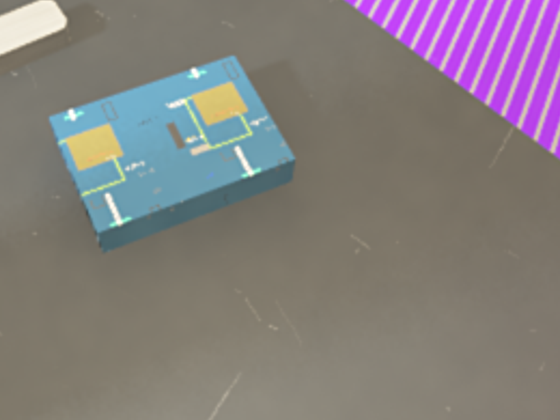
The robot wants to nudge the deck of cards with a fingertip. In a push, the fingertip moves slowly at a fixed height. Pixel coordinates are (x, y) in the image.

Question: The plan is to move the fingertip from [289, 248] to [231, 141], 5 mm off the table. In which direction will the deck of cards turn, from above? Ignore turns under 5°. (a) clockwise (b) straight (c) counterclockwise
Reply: c
